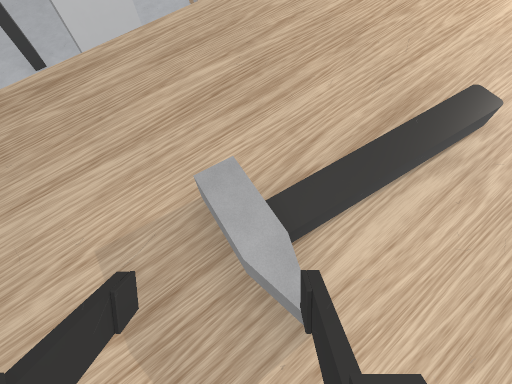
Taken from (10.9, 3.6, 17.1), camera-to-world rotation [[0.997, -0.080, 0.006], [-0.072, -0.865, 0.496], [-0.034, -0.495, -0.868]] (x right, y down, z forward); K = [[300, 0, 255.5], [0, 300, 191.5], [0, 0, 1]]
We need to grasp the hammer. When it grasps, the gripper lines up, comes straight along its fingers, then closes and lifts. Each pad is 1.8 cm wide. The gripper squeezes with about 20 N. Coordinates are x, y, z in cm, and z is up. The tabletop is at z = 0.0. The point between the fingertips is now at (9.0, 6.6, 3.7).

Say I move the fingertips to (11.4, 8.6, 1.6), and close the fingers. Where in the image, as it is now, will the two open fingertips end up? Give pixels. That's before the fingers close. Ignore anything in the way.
(202, 254) and (336, 253)

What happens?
It's held firmly, and lifts cleanly.

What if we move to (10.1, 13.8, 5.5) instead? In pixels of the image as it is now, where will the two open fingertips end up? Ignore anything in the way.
(163, 133) and (304, 130)

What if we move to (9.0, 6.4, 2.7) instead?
(145, 298) and (298, 297)

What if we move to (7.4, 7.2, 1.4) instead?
(123, 289) and (262, 288)
